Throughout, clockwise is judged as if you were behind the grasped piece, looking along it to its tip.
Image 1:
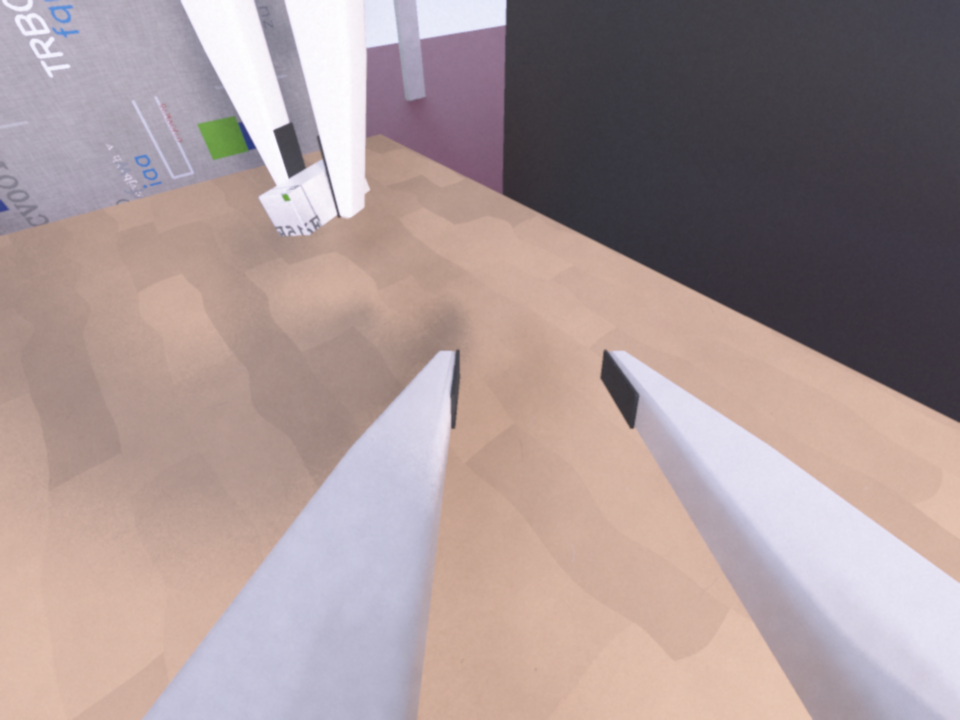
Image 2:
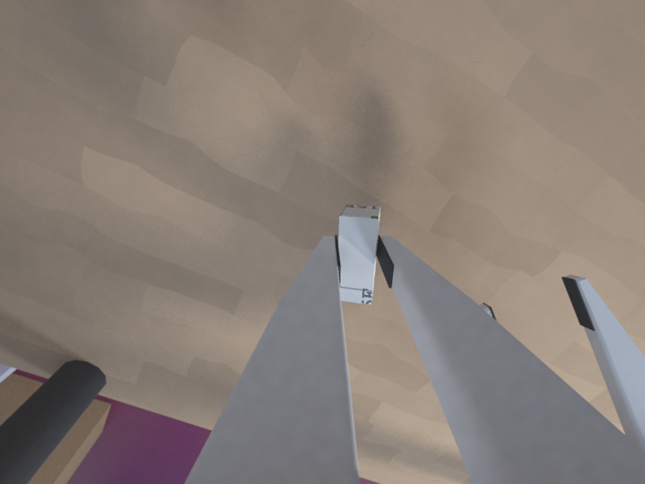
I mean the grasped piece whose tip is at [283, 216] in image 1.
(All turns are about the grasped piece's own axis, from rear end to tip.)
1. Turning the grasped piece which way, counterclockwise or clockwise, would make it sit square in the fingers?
Counterclockwise
